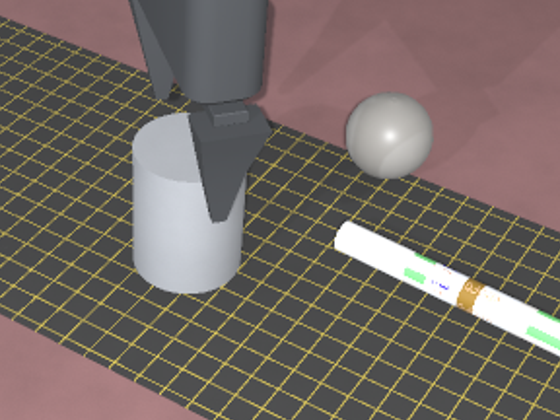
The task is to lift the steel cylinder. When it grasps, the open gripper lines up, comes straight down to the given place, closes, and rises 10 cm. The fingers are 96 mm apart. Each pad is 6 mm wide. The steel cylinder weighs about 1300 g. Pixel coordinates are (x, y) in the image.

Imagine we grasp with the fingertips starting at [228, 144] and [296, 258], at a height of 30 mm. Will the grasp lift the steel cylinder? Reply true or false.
false
